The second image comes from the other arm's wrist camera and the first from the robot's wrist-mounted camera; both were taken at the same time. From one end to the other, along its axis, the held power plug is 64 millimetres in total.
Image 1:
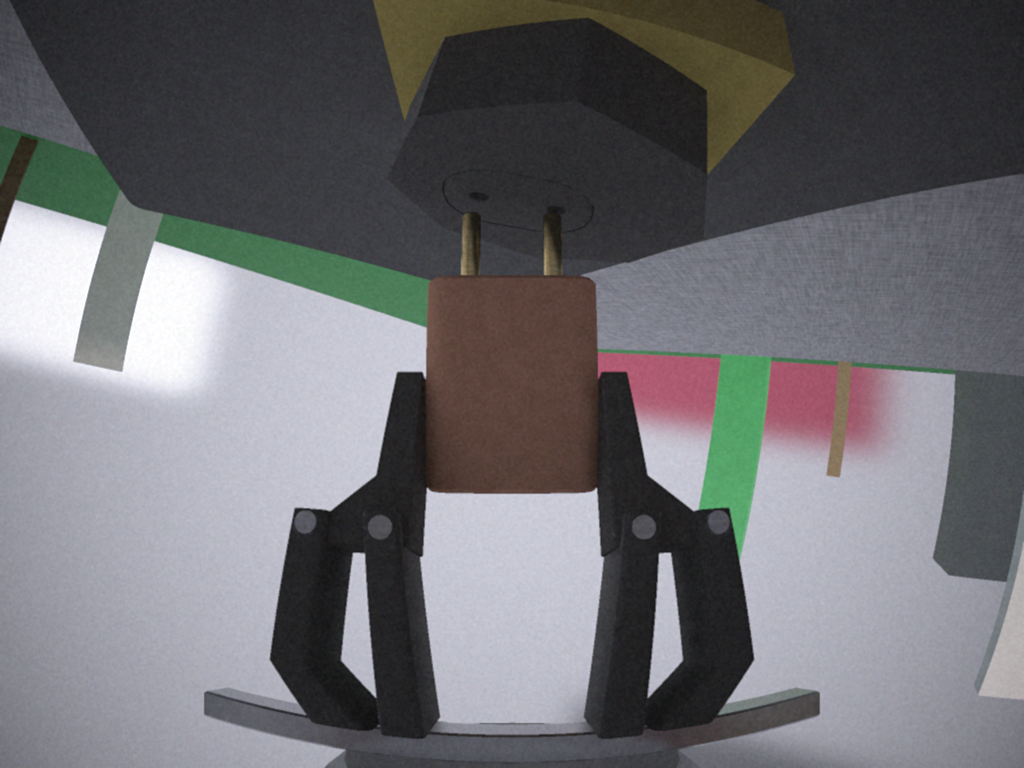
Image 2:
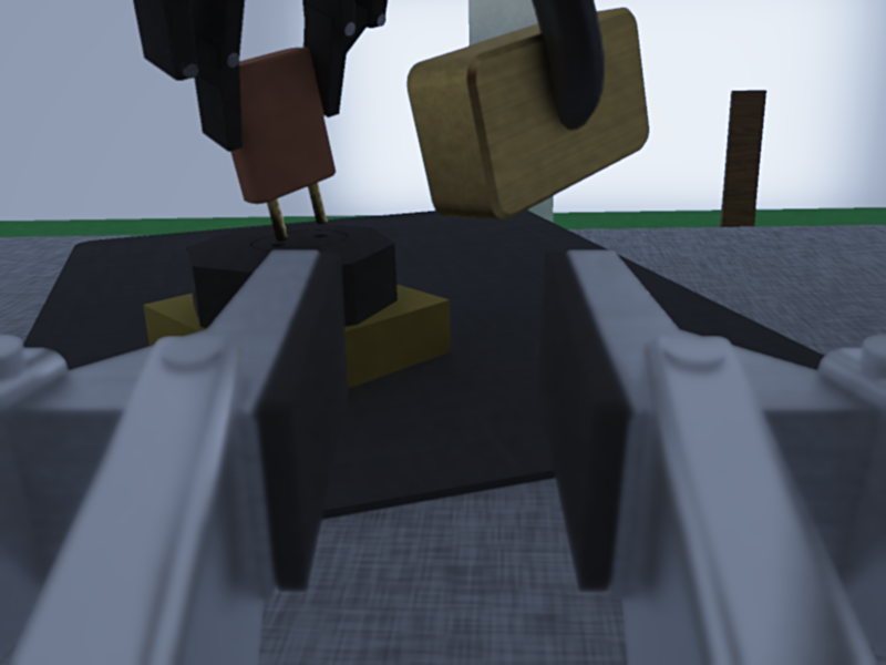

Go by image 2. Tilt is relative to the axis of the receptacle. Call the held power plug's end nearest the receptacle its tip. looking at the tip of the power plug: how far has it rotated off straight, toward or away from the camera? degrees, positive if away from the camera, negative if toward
+5°
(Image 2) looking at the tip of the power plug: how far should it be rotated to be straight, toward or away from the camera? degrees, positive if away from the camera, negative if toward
-5°
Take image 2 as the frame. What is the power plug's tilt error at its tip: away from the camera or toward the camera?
The tip is off by 5° away from the camera.
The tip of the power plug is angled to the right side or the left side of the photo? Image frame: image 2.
It is angled to the right side.
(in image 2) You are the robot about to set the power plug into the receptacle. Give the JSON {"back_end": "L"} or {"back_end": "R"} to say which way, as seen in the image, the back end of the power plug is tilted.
{"back_end": "L"}
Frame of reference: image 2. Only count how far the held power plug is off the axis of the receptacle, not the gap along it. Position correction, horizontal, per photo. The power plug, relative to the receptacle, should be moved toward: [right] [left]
Left
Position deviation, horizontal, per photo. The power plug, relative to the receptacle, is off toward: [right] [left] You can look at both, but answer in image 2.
Right
